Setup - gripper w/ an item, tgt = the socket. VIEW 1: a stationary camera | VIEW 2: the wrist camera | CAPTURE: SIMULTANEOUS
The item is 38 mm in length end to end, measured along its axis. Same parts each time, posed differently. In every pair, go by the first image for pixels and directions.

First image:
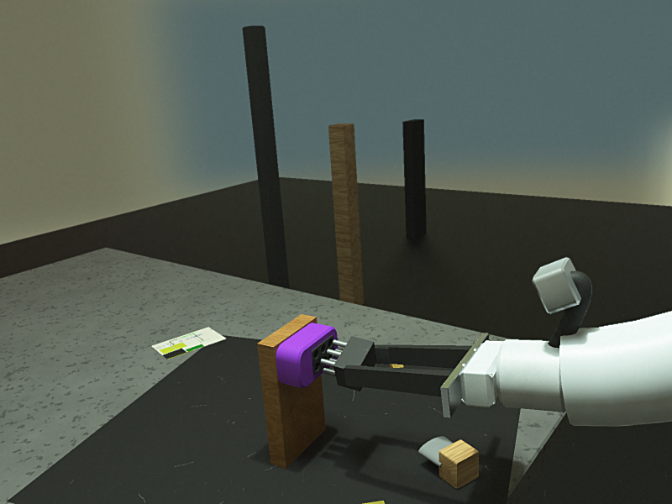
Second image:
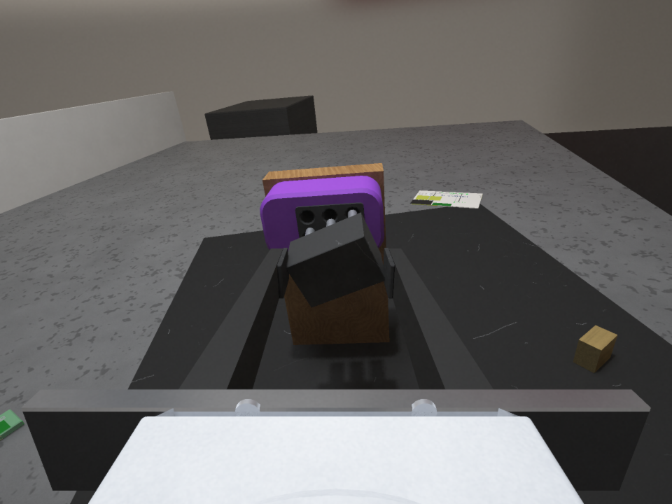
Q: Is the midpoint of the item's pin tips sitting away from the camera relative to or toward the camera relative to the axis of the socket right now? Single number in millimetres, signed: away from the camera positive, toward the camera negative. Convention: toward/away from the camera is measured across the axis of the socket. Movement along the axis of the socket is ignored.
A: 3.4
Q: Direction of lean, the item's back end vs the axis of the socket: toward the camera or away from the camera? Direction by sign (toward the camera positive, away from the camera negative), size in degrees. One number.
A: -5
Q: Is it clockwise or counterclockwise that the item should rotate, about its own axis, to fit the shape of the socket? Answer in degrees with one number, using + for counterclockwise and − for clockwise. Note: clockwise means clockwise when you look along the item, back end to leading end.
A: -20
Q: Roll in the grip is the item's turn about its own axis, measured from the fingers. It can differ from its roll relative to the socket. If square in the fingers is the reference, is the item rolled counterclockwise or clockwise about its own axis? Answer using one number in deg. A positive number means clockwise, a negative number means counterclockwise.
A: -25
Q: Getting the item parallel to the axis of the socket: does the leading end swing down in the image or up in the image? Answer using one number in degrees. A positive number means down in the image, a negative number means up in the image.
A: 2
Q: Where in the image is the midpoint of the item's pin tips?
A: [329, 356]
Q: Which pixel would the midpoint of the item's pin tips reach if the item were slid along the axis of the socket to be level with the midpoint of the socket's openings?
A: [325, 355]
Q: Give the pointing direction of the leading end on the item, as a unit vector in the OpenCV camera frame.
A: [-0.89, -0.16, 0.43]

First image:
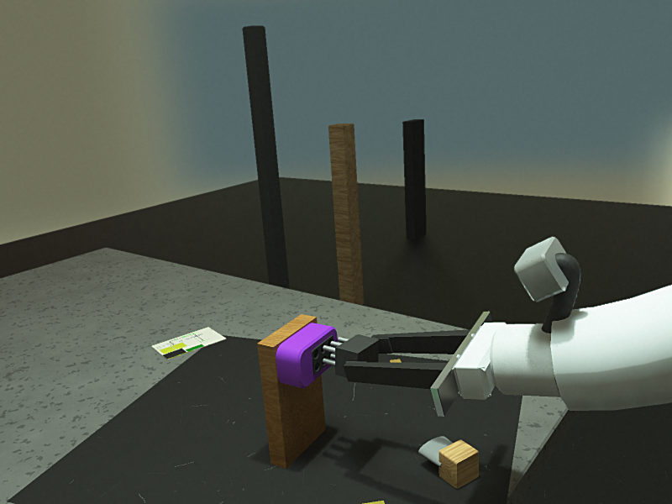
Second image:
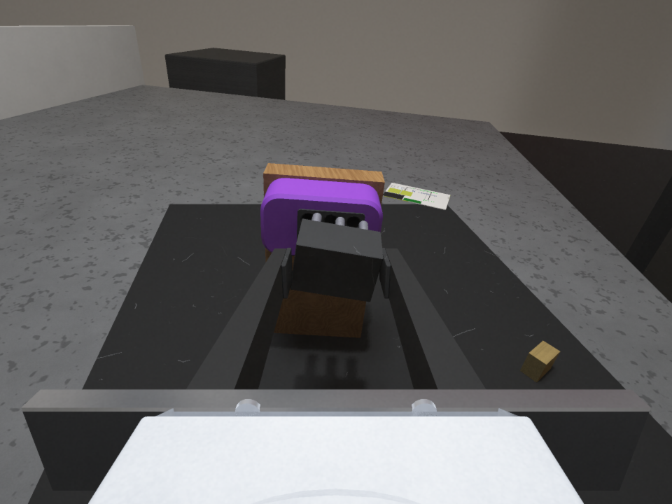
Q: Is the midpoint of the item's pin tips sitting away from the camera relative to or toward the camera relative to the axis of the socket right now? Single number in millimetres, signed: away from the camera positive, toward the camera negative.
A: 1.5
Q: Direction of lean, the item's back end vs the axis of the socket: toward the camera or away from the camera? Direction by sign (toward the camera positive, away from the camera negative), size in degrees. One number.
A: 1
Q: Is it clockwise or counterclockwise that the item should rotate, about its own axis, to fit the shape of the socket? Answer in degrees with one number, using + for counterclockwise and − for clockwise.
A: 5
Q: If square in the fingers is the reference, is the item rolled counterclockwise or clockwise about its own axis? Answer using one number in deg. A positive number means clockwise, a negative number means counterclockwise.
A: 10
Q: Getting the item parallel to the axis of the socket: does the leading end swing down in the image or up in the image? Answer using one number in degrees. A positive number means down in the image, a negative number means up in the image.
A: 3
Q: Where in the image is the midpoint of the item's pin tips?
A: [331, 349]
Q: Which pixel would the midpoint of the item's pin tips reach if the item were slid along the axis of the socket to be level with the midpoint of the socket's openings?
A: [326, 348]
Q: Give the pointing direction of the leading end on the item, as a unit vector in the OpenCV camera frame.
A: [-0.84, -0.14, 0.53]

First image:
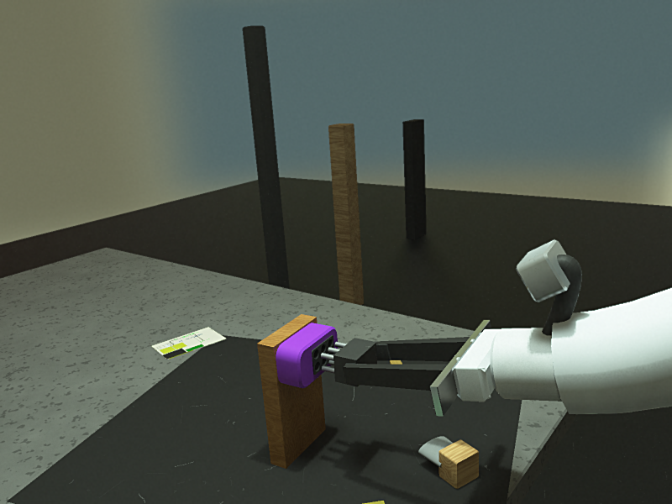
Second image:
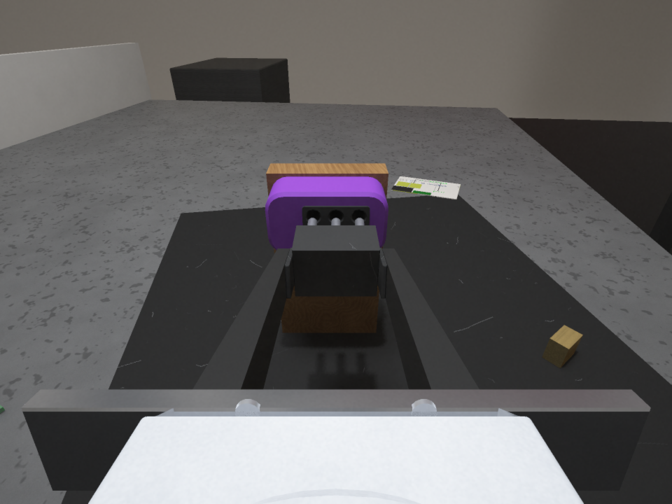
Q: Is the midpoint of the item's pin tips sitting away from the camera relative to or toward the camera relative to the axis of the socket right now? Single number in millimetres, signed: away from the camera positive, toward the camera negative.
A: 0.0
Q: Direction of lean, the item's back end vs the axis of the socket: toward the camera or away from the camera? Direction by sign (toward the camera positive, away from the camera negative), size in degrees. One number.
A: 0
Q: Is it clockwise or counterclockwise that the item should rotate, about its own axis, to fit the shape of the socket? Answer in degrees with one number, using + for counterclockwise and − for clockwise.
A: 0
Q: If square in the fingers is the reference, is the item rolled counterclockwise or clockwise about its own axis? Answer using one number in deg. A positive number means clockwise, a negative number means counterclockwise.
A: 0
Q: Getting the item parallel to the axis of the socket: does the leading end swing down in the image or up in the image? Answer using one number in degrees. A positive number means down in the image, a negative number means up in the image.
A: 0
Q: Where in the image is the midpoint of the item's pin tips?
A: [329, 355]
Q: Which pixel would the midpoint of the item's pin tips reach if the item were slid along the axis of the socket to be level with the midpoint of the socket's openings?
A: [324, 354]
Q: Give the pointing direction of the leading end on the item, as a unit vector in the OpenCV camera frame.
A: [-0.86, -0.10, 0.50]

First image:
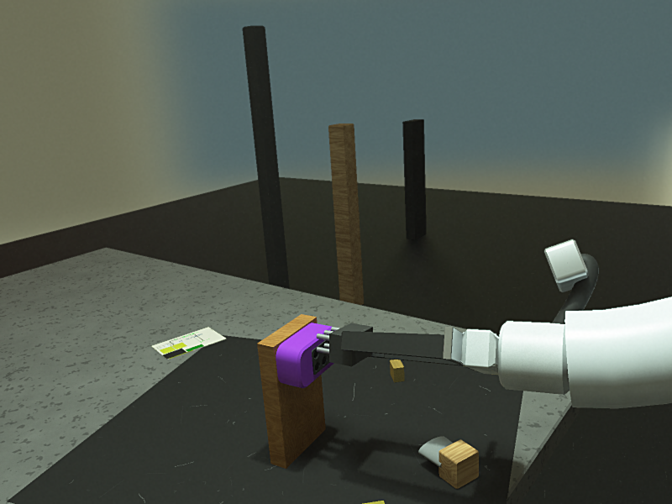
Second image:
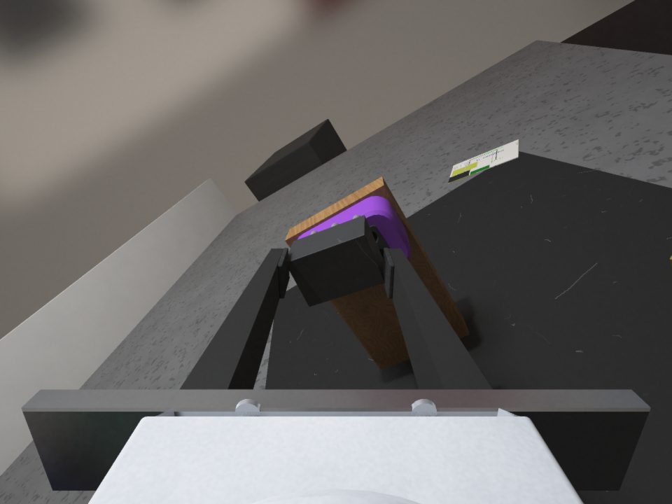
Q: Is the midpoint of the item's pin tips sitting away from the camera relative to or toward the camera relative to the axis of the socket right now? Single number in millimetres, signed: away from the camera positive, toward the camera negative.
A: -8.6
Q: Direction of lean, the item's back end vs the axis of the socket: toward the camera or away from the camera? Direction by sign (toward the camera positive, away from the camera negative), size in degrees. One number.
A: 1
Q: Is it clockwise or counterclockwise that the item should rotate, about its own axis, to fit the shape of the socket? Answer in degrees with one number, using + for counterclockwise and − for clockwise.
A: 9
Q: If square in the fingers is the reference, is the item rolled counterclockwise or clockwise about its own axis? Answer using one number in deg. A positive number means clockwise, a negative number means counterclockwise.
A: -23
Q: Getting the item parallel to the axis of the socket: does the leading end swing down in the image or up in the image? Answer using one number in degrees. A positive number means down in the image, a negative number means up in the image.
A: -1
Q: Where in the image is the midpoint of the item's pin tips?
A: [325, 339]
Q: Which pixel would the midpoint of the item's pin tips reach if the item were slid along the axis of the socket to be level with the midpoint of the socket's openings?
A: [322, 338]
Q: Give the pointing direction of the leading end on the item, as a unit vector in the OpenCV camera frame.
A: [-0.85, -0.08, 0.51]
